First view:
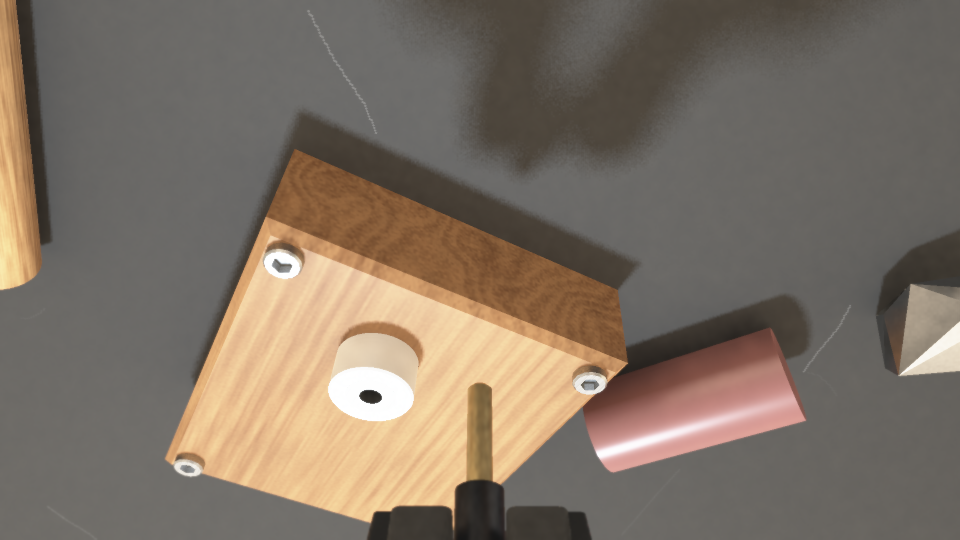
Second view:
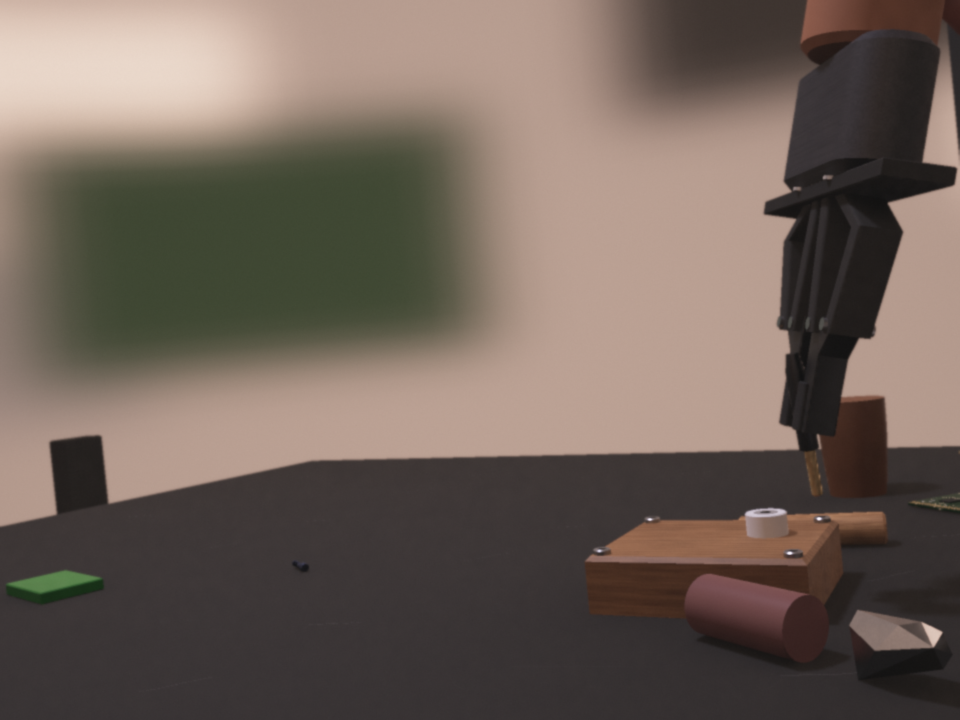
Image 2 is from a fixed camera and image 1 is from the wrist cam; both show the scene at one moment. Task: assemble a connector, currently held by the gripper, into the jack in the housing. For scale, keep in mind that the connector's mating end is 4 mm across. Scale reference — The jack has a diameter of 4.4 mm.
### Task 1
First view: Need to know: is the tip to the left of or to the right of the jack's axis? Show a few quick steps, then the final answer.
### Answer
Tip at (479, 387), jack at (370, 396)
Gap along the axis ≈ 8.5 mm
Pushed straight in, it lands at (482, 348)
Its miss has a component of 104.0 px to the right
Scale that way ≈ 5.57 px/mm
Offset = 104.0 / 5.57 = 18.7 mm
Final answer: Right
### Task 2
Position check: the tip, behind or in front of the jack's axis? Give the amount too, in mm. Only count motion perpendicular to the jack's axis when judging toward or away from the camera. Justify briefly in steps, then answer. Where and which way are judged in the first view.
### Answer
The first view: tip at (479, 387), jack at (370, 396)
The second view: tip at (817, 495), jack at (765, 512)
Let g be the gap along the axis, d the offset away from the first view's camera, and s the offset to the right in the first view
s ≈ 18.7 mm
In the first view it looks -4.4 mm out along the axis: 0.8 g + 0.6 d - 0.05 s = -4.4
In the second view it looks 19.4 mm across the axis (right is positive): -0.99 d + 0.12 s = 19.4
Solving: g = 8.7 mm, d = -17.3 mm
Final answer: In front, 17.3 mm
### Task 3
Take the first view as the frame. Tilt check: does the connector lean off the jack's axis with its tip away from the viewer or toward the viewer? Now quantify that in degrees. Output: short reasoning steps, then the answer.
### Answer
If it were straight, the connector would be seen about 51° from end-on
It's seen about 57° from end-on
Its tail end leans 57 - 51 = 6° away from the viewer, so its tip points toward the viewer
Final answer: Toward, 6 degrees
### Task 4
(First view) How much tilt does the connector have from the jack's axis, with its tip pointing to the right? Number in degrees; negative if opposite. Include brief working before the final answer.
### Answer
Tip at (479, 387)
20 mm back along its center line: (479, 503)
If it were straight, that would be at (473, 497)
The difference has a component of 7.4 px to the right
At about 6.89 px/mm, that's 7.4 / 6.89 = 1.1 mm
Its tail end leans asin(1.1 / 20) = 3° that way, so its tip points to the left
Final answer: -3
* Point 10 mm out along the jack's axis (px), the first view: (362, 441)
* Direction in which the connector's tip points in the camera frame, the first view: [0.00, -0.74, 0.67]
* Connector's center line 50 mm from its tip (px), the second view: (794, 365)
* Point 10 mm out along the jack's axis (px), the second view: (763, 487)
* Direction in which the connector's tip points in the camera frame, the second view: [0.19, 0.98, 0.05]
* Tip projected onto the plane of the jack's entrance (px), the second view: (819, 517)
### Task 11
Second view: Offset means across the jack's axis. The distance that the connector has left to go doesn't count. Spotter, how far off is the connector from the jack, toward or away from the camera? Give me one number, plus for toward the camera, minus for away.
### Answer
+15.9 mm
